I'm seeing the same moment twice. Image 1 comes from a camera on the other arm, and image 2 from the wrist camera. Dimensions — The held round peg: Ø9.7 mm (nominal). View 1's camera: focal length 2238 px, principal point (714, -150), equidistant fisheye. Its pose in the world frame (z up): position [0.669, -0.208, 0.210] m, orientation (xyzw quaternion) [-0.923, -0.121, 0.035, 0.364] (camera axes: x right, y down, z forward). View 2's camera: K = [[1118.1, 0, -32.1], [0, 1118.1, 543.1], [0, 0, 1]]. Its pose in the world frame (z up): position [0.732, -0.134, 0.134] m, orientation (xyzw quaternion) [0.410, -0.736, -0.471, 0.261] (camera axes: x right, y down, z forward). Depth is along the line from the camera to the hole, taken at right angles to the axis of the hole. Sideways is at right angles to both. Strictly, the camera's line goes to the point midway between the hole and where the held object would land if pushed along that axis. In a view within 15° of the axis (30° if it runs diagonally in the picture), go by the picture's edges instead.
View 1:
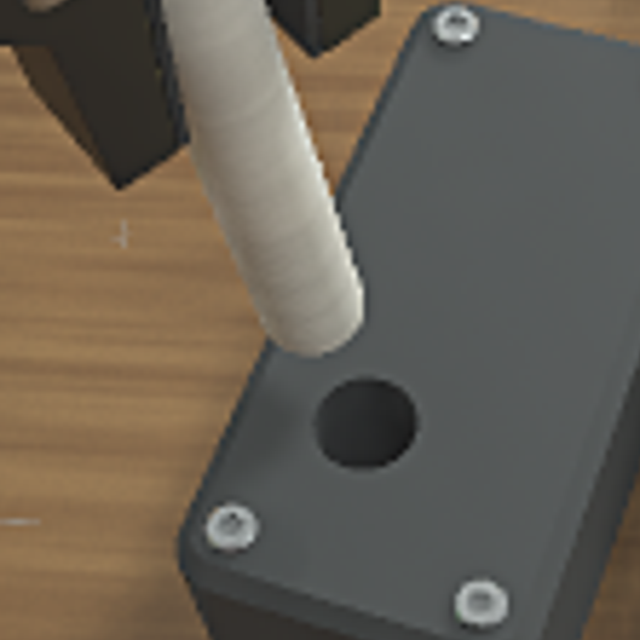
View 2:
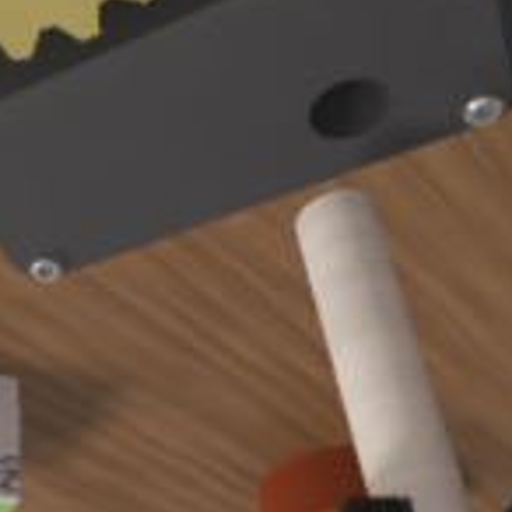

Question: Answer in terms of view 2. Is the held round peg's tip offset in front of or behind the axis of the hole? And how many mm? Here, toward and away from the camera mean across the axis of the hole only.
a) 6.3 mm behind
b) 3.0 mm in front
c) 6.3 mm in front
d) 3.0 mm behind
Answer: a
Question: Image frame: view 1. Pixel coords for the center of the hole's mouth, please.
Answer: (365, 423)
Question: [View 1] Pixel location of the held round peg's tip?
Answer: (312, 307)
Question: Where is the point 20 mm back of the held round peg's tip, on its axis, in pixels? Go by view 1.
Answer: (269, 197)
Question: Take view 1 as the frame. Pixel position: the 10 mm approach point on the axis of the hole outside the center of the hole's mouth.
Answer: (353, 371)
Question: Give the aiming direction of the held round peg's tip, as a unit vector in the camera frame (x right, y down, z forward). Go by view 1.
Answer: [0.03, 0.62, 0.78]
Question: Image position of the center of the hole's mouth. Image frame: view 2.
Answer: (349, 109)
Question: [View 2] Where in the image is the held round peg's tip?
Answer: (334, 217)
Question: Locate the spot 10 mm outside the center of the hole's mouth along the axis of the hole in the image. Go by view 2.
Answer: (361, 171)
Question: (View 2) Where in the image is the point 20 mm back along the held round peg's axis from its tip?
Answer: (372, 345)
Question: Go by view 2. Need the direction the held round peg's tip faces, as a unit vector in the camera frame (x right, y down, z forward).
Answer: [-0.09, -0.90, 0.43]
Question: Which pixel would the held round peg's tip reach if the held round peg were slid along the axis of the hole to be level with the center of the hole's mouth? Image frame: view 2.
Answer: (323, 153)
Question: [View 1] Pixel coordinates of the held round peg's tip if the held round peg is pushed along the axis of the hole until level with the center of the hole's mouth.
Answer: (326, 365)
